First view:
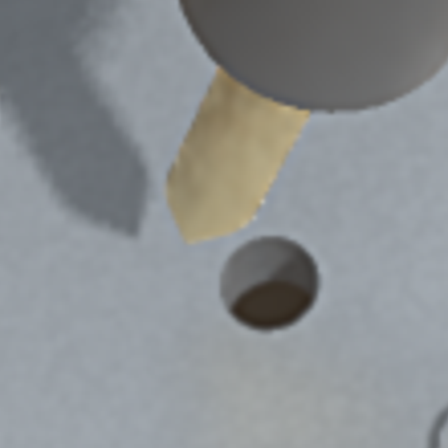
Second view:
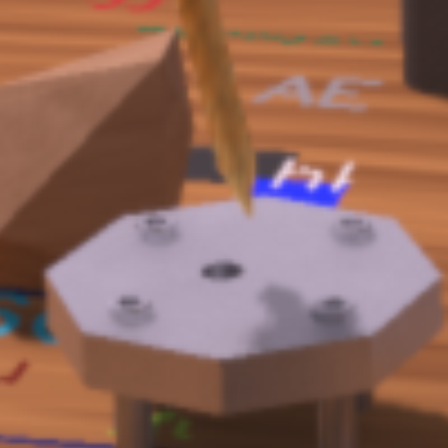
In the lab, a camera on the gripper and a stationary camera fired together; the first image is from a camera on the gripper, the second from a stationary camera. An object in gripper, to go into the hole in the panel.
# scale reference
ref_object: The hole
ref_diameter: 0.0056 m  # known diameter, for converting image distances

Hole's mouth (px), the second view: (222, 271)
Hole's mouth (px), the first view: (269, 283)
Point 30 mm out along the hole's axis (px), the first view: (248, 85)
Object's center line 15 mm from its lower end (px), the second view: (223, 110)
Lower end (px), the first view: (189, 237)
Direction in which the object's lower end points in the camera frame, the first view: [-0.33, 0.46, 0.82]

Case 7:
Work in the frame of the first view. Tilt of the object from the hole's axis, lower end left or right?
Left
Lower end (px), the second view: (250, 216)
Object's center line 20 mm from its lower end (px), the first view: (256, 106)
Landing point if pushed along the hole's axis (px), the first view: (197, 285)

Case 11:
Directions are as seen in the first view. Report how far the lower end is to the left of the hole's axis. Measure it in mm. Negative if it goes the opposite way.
+4.0

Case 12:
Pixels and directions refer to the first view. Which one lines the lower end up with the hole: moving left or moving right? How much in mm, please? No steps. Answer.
Right, 4.0 mm
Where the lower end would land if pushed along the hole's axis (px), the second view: (251, 273)
